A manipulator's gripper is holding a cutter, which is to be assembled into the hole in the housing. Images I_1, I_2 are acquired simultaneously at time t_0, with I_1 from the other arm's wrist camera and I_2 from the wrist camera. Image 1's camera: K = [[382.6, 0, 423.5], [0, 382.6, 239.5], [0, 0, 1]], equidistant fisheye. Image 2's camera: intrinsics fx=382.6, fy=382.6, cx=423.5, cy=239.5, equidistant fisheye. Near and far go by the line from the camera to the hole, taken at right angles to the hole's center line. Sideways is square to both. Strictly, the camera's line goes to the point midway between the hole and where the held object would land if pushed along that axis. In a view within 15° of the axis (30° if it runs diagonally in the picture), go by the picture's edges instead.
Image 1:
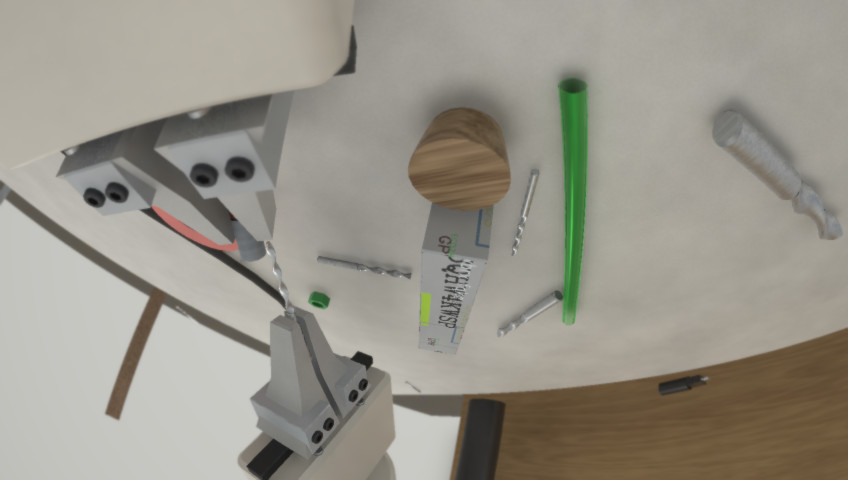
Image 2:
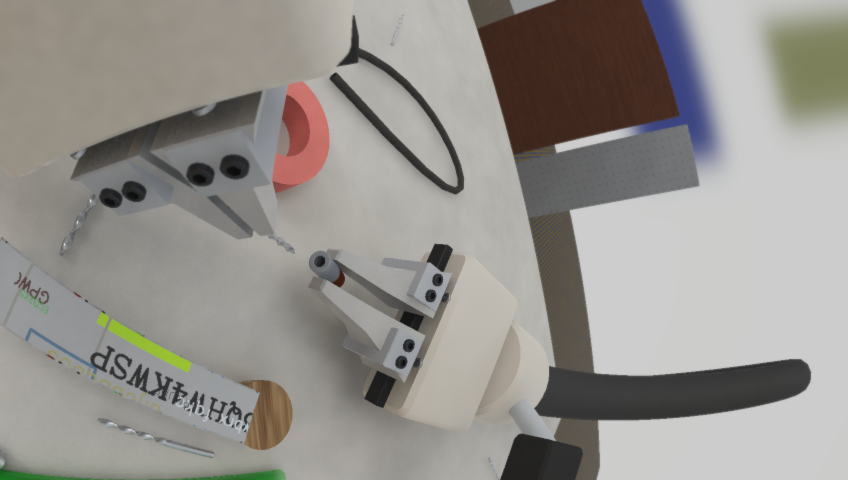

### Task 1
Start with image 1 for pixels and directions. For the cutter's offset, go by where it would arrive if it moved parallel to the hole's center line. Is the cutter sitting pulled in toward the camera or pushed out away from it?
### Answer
Pushed out away from the camera, 10.7 mm.
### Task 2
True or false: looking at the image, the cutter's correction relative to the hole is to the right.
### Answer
False
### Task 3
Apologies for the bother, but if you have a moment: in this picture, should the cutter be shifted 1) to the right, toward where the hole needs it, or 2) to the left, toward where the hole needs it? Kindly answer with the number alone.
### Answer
2
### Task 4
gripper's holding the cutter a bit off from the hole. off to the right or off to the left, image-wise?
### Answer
to the right
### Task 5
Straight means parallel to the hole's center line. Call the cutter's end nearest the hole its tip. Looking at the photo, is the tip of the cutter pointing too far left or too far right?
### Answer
It's pointing too far left.
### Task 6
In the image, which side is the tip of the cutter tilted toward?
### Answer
Left
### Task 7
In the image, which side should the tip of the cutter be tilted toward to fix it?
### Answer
Right
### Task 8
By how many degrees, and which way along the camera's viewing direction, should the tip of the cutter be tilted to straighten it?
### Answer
5° toward the camera
